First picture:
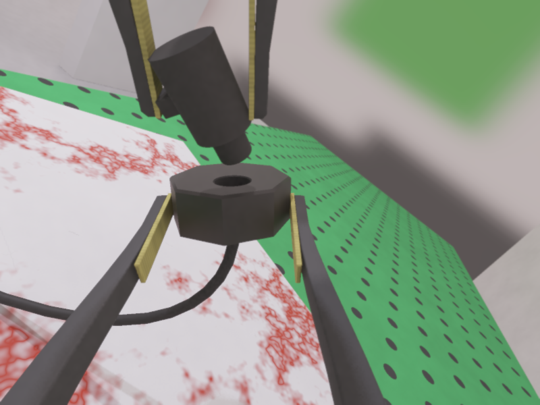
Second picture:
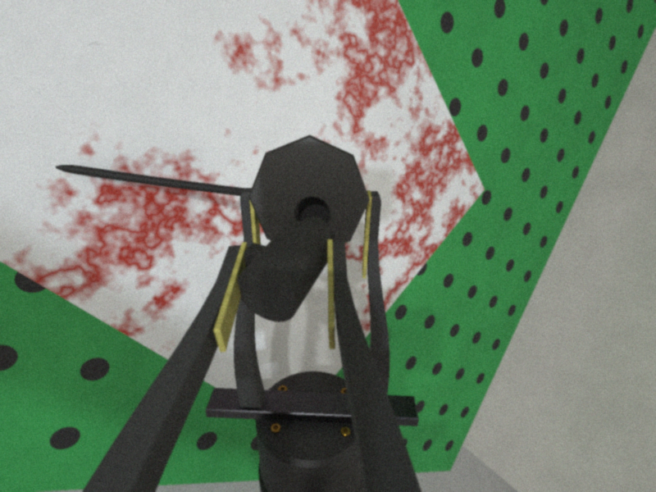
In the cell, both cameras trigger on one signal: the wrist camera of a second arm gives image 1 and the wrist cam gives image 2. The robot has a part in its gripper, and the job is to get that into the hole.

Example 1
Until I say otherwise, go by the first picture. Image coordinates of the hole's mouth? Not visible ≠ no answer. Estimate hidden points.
(232, 180)
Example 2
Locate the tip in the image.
(236, 154)
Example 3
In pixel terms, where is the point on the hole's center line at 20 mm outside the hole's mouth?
(229, 118)
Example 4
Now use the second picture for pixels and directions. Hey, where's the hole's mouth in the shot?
(312, 214)
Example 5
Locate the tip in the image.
(316, 230)
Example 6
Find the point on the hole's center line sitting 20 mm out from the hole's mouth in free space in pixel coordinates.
(307, 224)
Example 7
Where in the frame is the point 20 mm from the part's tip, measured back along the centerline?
(289, 265)
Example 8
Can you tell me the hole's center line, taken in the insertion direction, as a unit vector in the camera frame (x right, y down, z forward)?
[0.03, -0.23, 0.97]
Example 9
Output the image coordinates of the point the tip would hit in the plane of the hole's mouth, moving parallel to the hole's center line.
(318, 225)
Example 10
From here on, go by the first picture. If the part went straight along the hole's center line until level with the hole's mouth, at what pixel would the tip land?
(237, 183)
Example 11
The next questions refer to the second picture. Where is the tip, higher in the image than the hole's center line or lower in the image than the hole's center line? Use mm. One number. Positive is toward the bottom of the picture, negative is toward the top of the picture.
3.7
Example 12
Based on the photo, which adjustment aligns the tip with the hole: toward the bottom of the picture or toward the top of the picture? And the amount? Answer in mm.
3.7 mm up
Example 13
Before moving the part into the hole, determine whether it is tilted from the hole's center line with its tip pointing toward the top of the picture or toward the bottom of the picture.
Up
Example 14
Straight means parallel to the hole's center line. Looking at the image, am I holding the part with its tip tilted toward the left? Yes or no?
No
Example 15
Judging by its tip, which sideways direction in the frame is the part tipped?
Right
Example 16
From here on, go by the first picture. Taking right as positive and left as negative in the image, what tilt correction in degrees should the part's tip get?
-21°
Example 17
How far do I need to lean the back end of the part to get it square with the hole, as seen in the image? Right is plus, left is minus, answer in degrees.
21°
